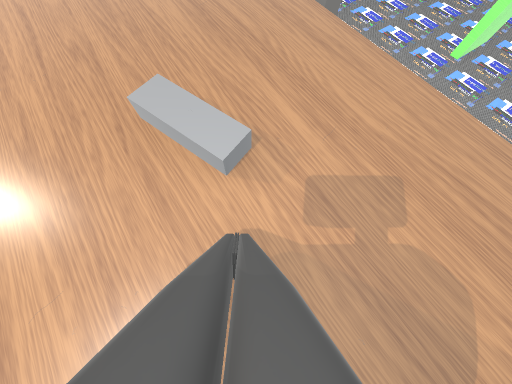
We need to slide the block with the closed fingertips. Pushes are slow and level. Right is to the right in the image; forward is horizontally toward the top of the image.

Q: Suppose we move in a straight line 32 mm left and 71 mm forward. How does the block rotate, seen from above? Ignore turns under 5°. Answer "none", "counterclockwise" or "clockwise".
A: counterclockwise
